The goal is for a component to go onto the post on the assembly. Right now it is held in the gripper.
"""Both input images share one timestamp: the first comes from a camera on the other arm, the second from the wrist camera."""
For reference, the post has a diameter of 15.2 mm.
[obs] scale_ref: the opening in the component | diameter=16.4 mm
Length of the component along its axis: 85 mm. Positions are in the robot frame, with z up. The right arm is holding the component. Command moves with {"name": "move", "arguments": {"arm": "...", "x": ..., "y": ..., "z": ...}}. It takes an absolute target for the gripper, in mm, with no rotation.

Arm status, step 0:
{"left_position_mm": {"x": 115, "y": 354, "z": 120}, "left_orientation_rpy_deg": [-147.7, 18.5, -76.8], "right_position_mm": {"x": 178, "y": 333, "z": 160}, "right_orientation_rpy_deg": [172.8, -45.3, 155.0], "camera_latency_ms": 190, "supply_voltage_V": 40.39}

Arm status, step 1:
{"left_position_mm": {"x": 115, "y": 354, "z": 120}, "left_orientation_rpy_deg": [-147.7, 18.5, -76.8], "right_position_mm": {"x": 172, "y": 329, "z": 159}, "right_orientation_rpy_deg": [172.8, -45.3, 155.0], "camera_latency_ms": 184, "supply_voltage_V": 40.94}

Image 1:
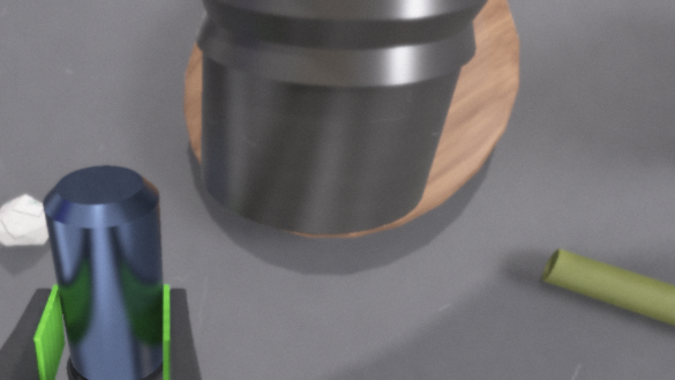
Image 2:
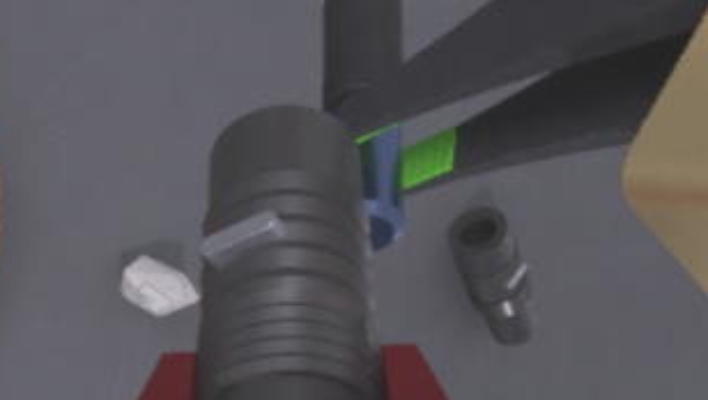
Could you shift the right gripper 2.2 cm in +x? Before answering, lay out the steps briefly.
Now at {"x": 172, "y": 329, "z": 159}
Move by {"x": 22, "y": 0, "z": 0}
x: 172 + 22 = 194
y: 329 + 0 = 329
z: 159 + 0 = 159
Answer: {"name": "move", "arguments": {"arm": "right", "x": 194, "y": 329, "z": 159}}
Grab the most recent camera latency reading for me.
184 ms
